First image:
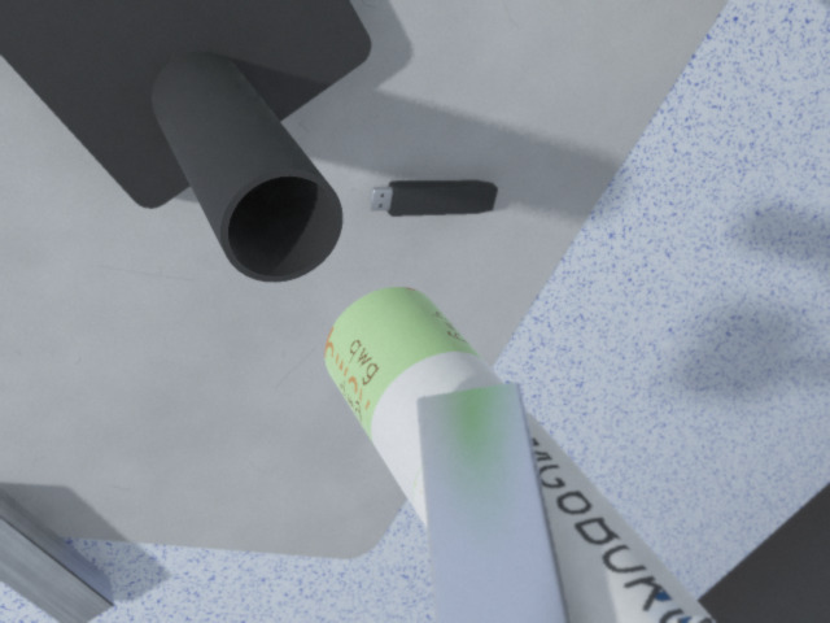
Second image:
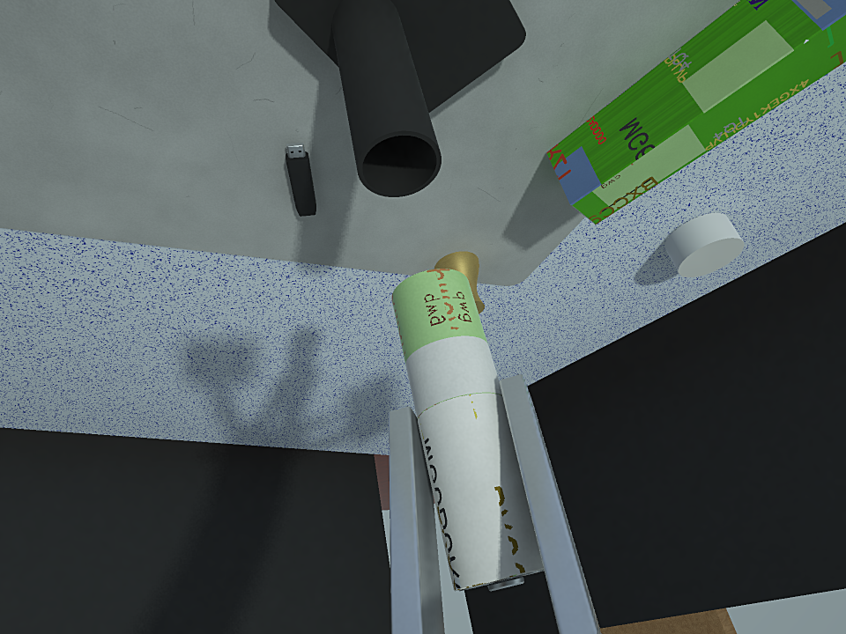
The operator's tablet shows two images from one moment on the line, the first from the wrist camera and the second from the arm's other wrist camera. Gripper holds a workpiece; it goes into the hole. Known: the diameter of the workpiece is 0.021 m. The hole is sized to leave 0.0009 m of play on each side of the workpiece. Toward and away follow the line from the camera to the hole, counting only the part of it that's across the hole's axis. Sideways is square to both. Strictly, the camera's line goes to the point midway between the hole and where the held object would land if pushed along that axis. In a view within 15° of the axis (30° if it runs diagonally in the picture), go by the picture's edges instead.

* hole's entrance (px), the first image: (283, 227)
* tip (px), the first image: (382, 340)
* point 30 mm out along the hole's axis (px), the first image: (332, 305)
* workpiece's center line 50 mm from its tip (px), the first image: (544, 555)
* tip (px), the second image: (430, 291)
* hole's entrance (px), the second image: (399, 166)
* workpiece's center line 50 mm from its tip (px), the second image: (479, 479)
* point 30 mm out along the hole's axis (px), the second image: (418, 243)
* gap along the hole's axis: 43.3 mm
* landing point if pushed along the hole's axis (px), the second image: (402, 176)
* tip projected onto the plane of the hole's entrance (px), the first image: (302, 222)

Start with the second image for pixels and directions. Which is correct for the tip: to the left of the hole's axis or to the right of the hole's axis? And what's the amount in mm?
right, 0.1 mm

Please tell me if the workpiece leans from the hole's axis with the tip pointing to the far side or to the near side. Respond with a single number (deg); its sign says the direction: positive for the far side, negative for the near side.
-1

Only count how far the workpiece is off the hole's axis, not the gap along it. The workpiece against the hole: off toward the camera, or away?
away
